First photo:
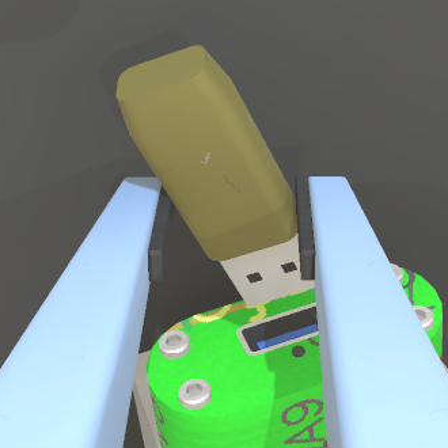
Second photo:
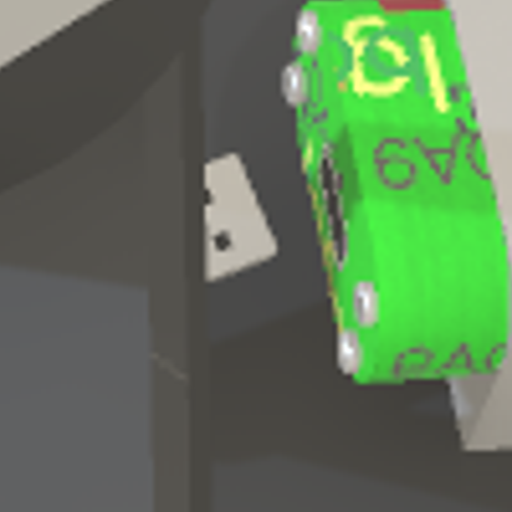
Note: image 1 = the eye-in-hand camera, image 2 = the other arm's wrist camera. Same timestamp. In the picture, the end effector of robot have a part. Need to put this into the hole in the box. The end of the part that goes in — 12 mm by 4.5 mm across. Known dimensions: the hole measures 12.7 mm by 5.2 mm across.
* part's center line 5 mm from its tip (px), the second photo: (212, 221)
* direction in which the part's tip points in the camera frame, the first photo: [0.36, 0.72, 0.60]
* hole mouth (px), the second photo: (333, 207)

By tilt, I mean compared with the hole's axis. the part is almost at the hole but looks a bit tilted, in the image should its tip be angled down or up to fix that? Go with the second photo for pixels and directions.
its tip should be angled down.
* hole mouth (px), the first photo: (285, 328)

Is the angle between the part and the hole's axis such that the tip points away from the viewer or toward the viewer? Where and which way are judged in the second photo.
away
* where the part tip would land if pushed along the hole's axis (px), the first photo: (290, 330)

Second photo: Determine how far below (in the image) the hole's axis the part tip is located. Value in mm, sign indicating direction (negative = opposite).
-0.8
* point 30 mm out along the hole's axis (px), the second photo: (66, 227)
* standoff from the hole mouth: 9.1 mm
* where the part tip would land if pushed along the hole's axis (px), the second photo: (333, 199)
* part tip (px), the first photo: (286, 285)

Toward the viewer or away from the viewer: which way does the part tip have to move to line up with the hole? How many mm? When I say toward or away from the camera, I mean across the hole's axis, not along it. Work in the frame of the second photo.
0.4 mm away

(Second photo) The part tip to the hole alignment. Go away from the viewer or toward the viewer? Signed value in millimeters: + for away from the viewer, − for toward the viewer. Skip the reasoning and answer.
0.4
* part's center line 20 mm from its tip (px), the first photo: (232, 194)
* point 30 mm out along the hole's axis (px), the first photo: (269, 168)

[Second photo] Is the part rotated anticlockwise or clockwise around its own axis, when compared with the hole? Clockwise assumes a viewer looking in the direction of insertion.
clockwise

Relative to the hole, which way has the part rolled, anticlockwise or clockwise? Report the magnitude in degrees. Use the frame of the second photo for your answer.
20° clockwise

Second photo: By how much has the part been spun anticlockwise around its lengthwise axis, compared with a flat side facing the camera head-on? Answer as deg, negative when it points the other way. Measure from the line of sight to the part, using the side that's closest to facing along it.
6

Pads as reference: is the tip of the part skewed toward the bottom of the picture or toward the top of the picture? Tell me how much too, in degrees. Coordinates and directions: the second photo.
22° up
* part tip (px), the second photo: (252, 206)

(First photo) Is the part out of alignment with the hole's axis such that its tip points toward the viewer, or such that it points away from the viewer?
away

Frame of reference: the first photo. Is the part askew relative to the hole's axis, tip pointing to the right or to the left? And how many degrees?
18° right

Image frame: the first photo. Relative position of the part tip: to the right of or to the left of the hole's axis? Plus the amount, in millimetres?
0.7 mm right

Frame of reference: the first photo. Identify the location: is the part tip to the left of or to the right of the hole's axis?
right
